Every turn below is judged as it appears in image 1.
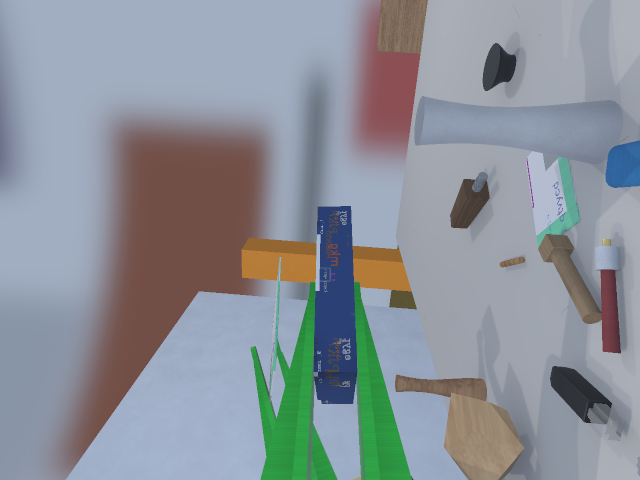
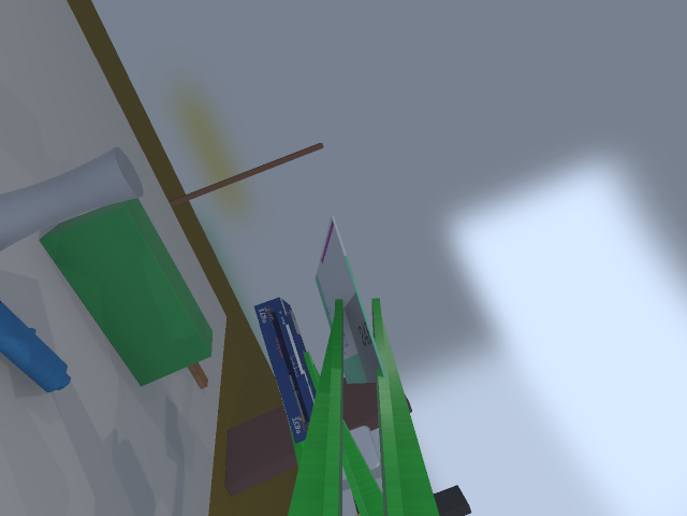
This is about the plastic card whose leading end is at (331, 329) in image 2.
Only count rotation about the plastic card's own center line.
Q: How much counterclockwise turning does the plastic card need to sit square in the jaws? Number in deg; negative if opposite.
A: +17

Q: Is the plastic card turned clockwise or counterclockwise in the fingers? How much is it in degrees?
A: Clockwise, 17°
